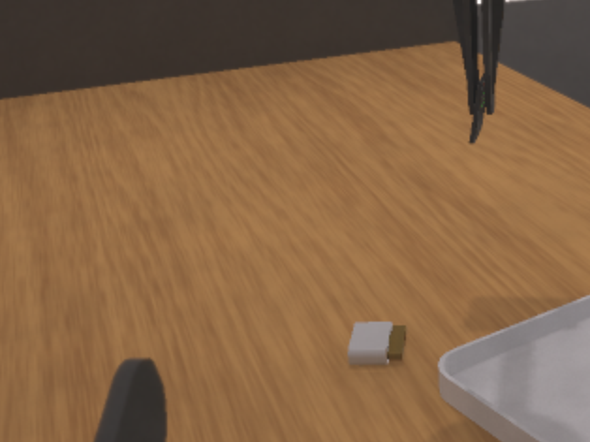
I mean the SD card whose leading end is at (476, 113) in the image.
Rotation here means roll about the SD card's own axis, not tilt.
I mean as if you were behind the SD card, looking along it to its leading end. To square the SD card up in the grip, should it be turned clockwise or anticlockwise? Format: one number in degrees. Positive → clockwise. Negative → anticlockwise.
10
